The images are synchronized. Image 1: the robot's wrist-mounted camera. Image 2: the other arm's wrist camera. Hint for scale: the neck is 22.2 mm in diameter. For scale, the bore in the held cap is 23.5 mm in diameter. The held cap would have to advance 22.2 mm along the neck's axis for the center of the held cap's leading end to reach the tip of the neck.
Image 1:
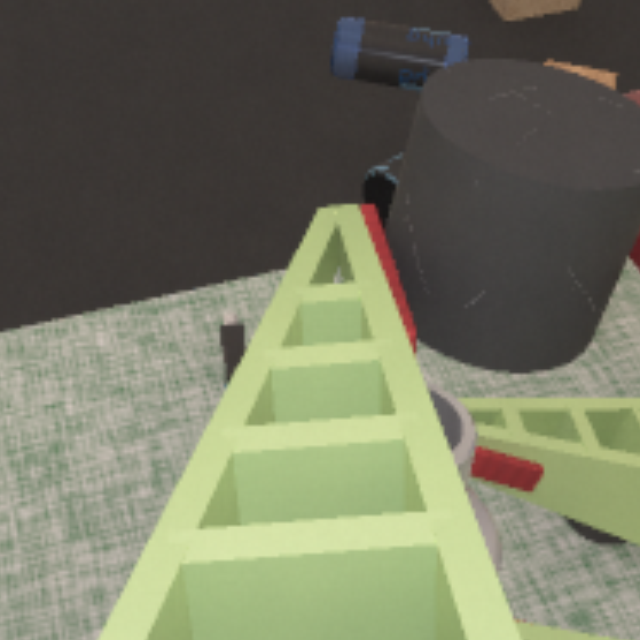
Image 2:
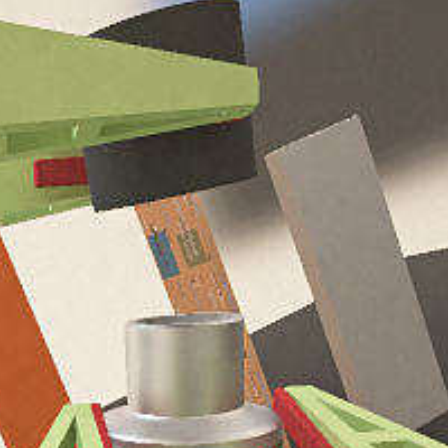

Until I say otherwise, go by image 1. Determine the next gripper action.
Tilt the held cap's tail end 6° to the left and 6° further from the camera, pivoting on its leading end. Shift the held cap 8 mm to the left and 1 mm further from the camera. Then slide it straight on.
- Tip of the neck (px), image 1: (396, 418)
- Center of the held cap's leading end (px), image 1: (482, 296)
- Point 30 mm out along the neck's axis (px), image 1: (429, 227)
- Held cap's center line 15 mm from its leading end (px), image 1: (516, 199)
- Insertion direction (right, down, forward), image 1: [-0.05, 0.88, 0.48]
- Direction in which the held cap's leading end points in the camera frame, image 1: [-0.11, 0.80, 0.59]
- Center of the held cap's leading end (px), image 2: (172, 195)
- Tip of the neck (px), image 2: (182, 318)
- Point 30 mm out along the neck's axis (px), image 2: (179, 152)
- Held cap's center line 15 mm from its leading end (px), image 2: (160, 102)
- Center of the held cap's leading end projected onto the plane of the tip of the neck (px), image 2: (176, 323)
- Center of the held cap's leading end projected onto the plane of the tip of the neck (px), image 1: (453, 435)
